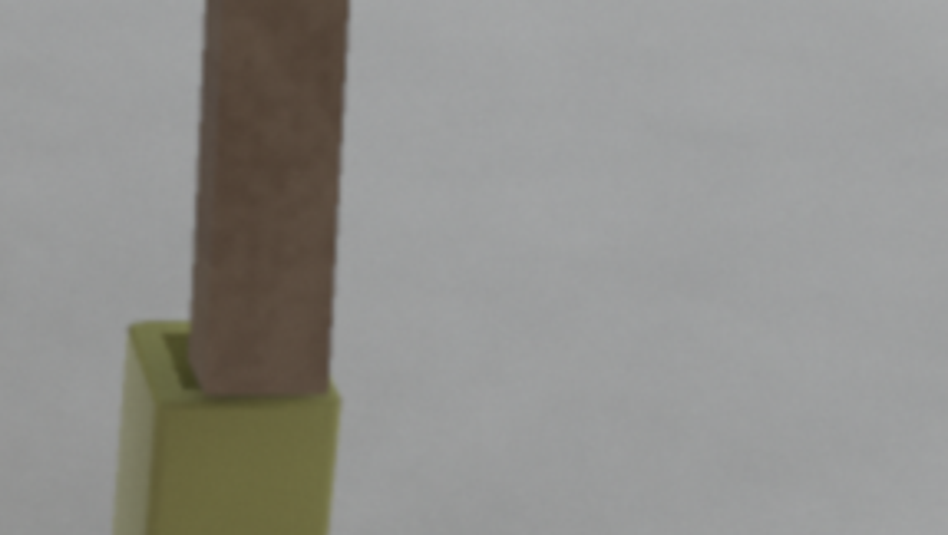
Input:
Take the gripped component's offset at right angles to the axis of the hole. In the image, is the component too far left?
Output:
No
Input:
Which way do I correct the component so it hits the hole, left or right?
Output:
left
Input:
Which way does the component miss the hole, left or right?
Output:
right
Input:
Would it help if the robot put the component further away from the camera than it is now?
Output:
Yes
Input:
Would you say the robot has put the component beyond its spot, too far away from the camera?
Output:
No
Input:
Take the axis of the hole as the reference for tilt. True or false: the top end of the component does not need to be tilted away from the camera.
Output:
True
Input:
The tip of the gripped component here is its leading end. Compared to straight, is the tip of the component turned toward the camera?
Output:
Yes
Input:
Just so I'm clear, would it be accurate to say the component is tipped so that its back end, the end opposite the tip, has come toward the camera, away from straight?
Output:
No
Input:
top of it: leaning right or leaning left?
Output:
left
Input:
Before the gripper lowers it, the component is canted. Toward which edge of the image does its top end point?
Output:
Left
